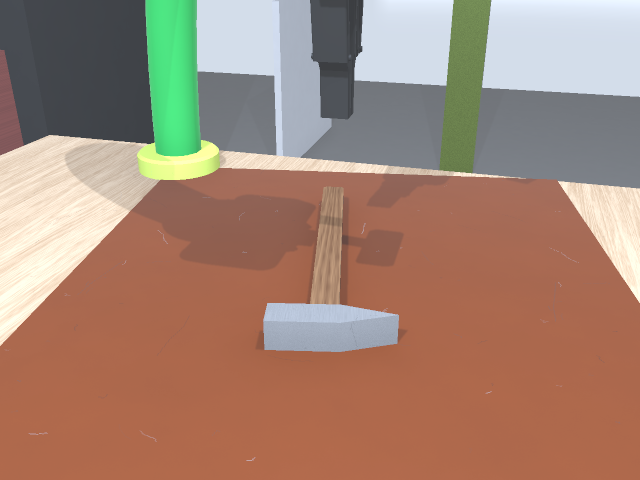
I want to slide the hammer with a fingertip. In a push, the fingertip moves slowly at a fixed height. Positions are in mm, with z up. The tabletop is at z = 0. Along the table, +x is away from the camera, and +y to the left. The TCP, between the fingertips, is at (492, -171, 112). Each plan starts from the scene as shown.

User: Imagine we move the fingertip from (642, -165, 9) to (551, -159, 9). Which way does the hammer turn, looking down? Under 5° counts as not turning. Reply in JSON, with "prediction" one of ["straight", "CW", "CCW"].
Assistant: {"prediction": "straight"}

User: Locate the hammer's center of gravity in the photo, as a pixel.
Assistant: (320, 312)

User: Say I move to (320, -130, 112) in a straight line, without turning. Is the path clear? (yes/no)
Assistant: yes

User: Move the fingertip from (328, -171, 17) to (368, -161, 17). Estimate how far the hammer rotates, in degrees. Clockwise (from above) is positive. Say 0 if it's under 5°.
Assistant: 0
